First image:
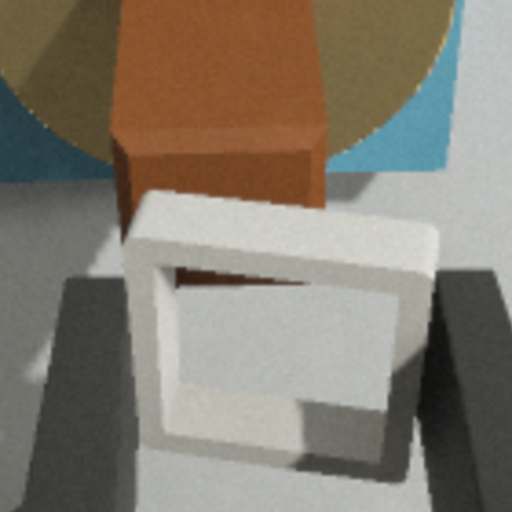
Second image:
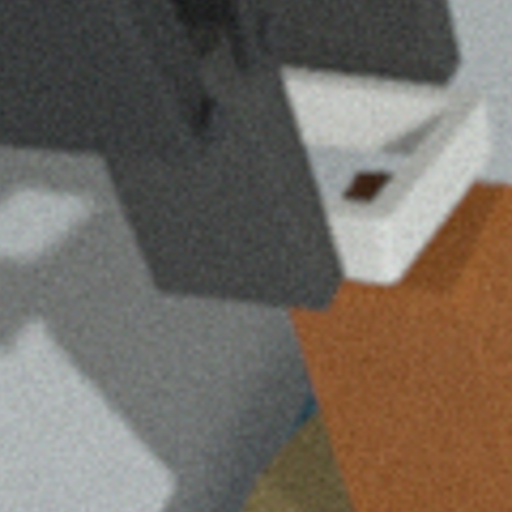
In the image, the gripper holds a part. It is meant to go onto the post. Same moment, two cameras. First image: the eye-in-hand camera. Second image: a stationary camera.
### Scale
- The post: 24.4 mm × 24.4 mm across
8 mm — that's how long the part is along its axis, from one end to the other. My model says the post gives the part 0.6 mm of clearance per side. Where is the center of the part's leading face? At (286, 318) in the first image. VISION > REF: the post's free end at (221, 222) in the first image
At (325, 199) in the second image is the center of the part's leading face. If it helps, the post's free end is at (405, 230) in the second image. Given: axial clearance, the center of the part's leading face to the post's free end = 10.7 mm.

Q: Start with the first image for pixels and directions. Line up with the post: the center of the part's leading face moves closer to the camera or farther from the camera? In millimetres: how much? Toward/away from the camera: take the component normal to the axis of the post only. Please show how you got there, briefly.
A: The first image: leading end at (286, 318), post at (221, 222)
The second image: leading end at (325, 199), post at (405, 230)
Let g be the gap along the axis, d the offset away from the first image's camera, and s the offset to the right in the first image
s ≈ 6.8 mm
In the first image it looks 11.1 mm out along the axis: 0.65 g + 0.76 d - 0.03 s = 11.1
In the second image it looks -8.3 mm across the axis (right is positive): -0.86 d - 0.5 s = -8.3
Solving: g = 10.7 mm, d = 5.7 mm
Answer: Closer, 5.7 mm

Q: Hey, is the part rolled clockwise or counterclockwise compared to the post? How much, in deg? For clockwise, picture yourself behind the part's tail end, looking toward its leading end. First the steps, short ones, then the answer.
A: Across its leading end, its midline runs from (148, 300) to (426, 336)
Matched to the post, that would run from (148, 301) to (426, 335)
So it's rolled about 1° clockwise
Answer: Clockwise, 1 degree

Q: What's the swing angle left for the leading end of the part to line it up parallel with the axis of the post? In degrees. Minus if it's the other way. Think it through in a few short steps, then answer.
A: Leading end at (286, 318)
10 mm back along its center line: (270, 378)
If it were straight, that would be at (290, 382)
The difference has a component of 19.9 px left
At about 9.23 px/mm, that's 19.9 / 9.23 = 2.2 mm
Its tail end leans asin(2.2 / 10) = 13° that way, so its leading end points right
Answer: 13

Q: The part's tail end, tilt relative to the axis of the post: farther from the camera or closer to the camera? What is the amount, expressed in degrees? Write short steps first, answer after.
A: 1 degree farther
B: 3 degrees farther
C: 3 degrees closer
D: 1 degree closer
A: If it were straight, the part would be seen about 45° from end-on
It's seen about 42° from end-on
Its tail end leans 45 - 42 = 3° closer to the camera, so its leading end points farther from the camera
Answer: C

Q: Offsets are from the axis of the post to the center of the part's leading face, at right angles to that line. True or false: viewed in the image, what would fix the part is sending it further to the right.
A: False

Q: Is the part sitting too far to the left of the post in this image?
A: No

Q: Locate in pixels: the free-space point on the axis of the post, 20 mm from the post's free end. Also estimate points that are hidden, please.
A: (224, 344)

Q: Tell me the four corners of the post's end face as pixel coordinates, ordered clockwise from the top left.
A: (128, 155), (311, 150), (307, 283), (140, 288)

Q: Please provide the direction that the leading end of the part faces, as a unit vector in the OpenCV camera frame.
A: [0.19, -0.68, 0.71]

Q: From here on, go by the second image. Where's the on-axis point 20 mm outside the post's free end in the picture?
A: (368, 107)

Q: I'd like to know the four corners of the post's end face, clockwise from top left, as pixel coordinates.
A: (360, 169), (506, 182), (451, 294), (301, 278)

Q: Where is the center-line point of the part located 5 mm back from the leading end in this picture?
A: (321, 164)

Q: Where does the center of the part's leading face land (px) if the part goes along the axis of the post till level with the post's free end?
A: (345, 264)

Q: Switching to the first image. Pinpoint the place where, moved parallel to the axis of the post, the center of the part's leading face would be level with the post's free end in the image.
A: (281, 255)
